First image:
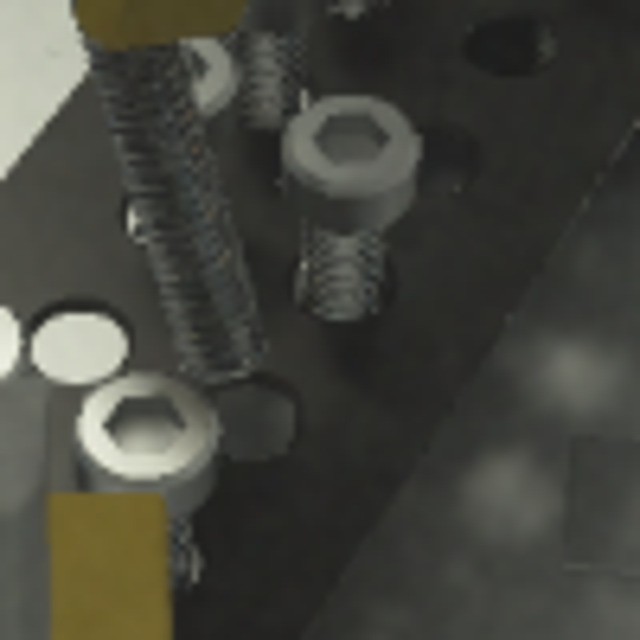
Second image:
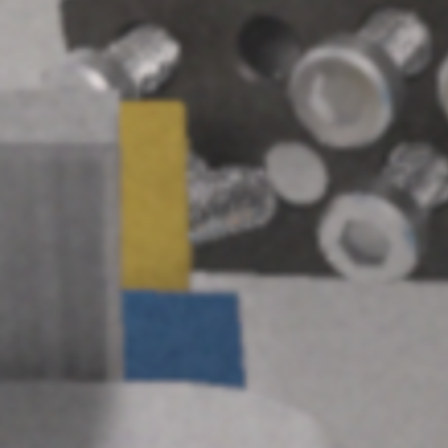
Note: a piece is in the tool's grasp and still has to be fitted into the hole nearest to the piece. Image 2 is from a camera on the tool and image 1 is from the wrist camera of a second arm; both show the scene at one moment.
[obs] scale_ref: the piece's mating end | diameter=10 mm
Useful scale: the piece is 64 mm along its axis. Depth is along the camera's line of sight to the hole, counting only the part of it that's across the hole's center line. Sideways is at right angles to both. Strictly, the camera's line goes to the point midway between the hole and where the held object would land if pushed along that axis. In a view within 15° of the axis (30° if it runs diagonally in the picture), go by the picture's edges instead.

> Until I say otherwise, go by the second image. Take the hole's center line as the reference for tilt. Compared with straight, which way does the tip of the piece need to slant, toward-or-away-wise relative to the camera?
Toward the camera
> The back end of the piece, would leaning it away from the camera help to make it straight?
Yes
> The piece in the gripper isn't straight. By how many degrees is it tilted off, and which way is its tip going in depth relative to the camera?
18°, tip away from the camera
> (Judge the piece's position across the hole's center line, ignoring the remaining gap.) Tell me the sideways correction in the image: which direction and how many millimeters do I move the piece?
Right, 2.8 mm
